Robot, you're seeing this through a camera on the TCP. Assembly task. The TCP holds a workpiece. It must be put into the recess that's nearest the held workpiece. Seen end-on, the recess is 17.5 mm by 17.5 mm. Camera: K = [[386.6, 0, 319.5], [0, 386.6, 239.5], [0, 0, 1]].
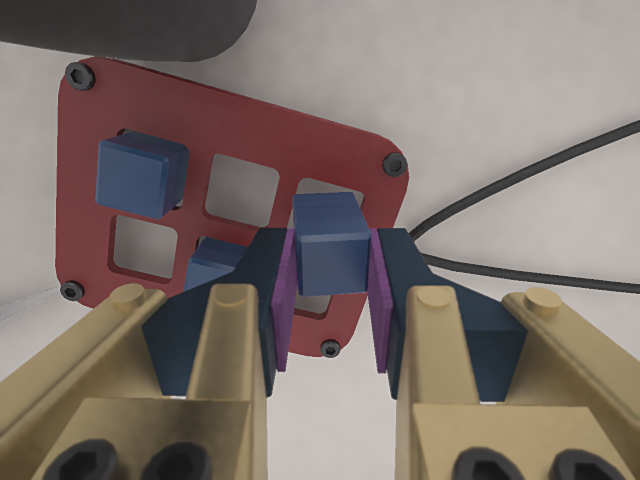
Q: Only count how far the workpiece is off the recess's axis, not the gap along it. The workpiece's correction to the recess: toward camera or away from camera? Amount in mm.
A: Away from camera, 1 mm.

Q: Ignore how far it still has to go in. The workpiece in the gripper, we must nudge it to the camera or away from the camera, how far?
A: Away from the camera, 1 mm.

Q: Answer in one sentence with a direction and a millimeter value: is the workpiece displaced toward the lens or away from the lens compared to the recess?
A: It is displaced 1 mm toward the lens.

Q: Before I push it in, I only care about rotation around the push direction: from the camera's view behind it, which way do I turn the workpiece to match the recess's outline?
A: Clockwise

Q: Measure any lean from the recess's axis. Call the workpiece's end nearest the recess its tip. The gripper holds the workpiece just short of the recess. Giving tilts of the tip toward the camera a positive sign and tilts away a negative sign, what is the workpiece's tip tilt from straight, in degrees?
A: +8°

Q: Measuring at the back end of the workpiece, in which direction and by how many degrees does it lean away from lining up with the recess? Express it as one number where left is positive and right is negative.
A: -5°
